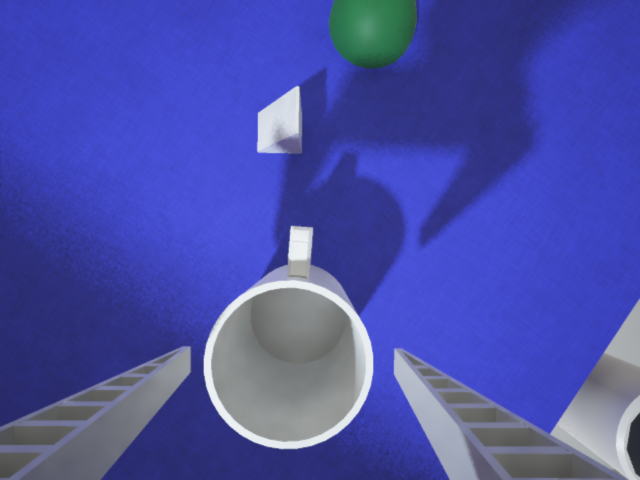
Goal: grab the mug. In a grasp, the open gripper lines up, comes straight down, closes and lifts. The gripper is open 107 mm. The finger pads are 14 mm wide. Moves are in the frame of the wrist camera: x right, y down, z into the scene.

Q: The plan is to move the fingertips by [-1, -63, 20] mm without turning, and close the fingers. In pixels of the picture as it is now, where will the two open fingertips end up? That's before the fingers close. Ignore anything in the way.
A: [205, 238] and [384, 241]

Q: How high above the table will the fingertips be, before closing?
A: 64 mm

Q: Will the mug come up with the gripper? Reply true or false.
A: true

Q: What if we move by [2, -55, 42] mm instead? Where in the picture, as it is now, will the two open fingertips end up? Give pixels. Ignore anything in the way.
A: [221, 250] and [381, 253]

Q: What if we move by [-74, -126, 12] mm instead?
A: [69, 126] and [259, 131]
